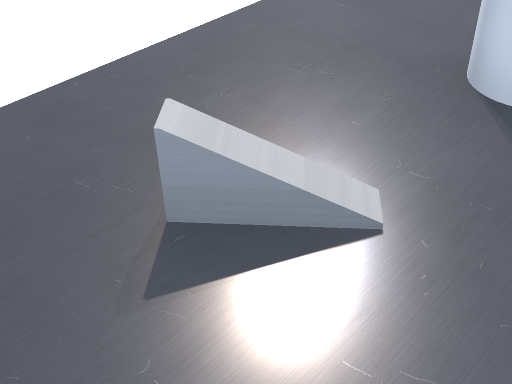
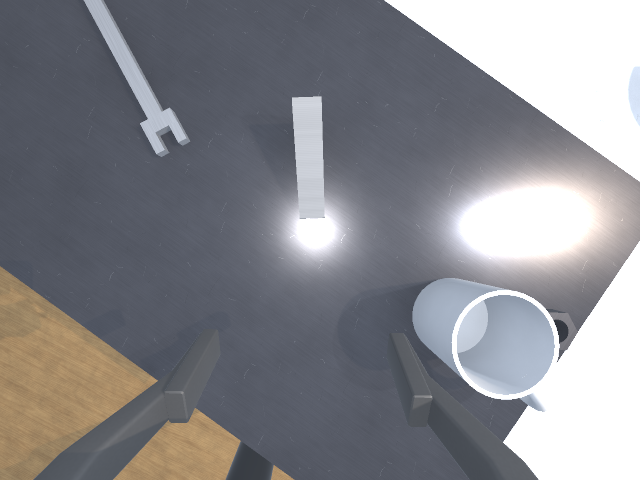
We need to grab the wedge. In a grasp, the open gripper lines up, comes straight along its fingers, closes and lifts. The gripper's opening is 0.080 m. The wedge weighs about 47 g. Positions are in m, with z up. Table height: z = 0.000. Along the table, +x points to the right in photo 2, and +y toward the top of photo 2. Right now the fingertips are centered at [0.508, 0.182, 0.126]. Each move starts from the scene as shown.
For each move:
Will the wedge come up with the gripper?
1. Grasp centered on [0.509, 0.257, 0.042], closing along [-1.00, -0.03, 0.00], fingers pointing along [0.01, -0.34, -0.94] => No
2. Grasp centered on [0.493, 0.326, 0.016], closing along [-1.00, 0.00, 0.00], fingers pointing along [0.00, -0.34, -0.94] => Yes
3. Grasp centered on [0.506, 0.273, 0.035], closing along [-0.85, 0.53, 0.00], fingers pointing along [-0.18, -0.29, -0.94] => No
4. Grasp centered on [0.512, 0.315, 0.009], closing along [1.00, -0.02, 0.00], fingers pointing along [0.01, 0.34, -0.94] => Yes
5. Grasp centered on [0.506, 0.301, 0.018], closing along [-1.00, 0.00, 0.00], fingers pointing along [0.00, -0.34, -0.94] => Yes
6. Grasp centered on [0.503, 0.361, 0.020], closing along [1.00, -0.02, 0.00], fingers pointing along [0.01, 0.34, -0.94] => No
